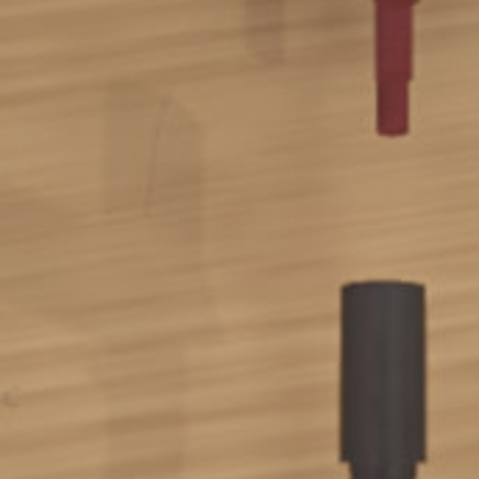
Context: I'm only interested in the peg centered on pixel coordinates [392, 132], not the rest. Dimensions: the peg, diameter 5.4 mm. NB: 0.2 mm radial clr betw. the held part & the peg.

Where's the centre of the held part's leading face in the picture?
[383, 285]
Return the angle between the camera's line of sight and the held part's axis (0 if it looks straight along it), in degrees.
82°
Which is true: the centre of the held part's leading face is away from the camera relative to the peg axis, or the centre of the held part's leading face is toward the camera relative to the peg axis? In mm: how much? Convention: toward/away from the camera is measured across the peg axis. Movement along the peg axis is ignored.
toward, 17.0 mm
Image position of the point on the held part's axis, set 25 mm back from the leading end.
[383, 472]
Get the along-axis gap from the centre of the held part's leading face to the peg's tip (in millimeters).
27.2 mm
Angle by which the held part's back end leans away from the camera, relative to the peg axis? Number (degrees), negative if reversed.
+1
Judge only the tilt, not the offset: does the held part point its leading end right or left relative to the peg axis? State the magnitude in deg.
0°
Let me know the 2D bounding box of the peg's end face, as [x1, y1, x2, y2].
[375, 126, 408, 137]
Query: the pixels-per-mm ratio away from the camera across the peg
1.9
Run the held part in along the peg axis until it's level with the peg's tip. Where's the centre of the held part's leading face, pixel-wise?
[382, 94]
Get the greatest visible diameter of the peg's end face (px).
33 px
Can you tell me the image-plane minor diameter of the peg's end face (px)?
10 px
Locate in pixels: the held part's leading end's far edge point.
[383, 291]
